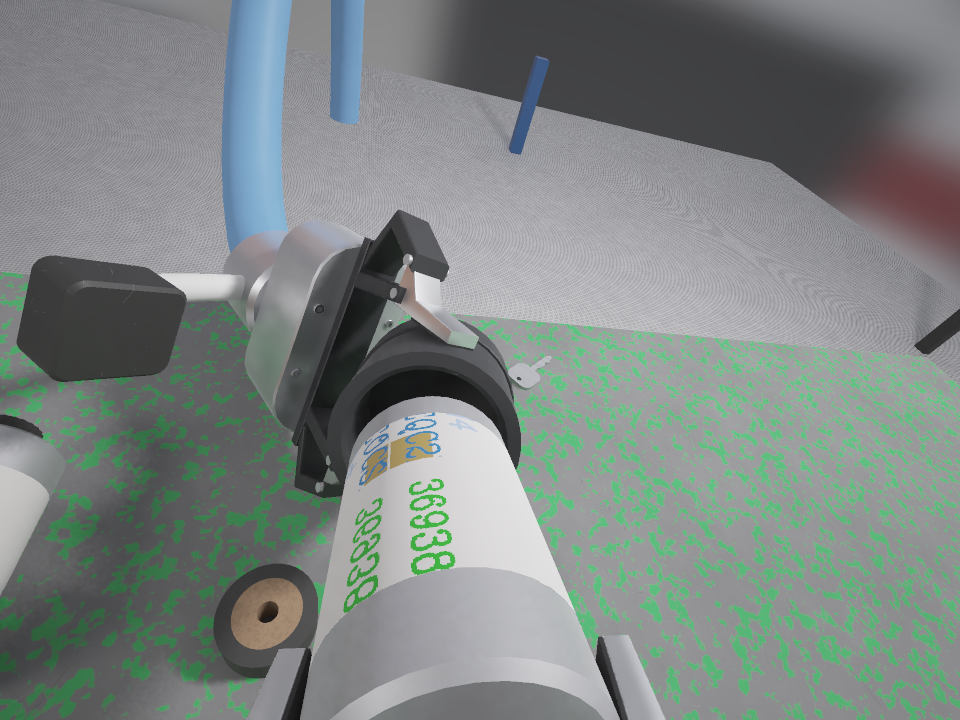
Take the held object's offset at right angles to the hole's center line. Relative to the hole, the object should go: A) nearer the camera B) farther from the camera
A

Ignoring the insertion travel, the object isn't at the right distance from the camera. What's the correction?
Bring it closer to the camera.

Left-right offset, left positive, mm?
-2.8 mm

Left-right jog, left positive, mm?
2.8 mm

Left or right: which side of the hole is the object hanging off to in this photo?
right

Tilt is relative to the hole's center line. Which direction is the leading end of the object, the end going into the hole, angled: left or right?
left

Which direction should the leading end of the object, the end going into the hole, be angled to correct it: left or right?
right

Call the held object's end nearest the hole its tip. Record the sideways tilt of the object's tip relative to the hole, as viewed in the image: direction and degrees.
Left, 8°

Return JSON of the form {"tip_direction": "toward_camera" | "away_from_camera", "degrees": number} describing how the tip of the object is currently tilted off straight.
{"tip_direction": "toward_camera", "degrees": 3}

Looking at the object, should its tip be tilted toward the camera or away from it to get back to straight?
away

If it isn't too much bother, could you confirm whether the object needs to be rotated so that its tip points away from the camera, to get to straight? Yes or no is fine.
Yes
